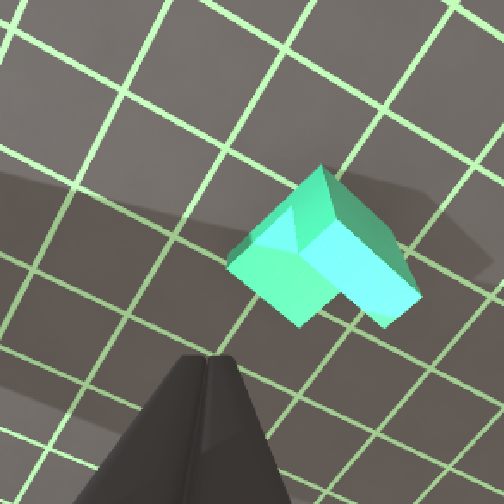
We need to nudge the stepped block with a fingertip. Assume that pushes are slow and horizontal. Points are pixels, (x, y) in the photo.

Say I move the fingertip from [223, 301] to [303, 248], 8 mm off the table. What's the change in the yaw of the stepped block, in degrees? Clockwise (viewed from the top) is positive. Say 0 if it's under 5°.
0
